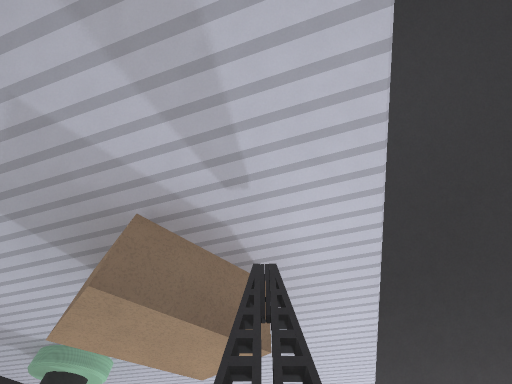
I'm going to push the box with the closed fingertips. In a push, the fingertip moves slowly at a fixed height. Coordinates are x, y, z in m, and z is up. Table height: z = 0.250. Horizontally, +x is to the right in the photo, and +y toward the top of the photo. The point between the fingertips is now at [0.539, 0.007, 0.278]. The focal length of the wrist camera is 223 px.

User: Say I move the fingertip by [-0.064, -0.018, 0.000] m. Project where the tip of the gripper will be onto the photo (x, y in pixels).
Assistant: [160, 284]

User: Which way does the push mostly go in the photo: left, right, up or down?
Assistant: left

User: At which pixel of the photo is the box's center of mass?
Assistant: [173, 307]

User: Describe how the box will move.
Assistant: It slides, and turns counterclockwise by about 20° (seen from above).

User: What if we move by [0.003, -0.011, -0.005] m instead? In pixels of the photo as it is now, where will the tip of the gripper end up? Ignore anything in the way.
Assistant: [269, 272]

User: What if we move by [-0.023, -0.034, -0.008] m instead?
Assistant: [229, 287]

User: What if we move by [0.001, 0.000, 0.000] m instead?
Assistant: [267, 267]

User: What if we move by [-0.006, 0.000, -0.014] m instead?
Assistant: [253, 248]
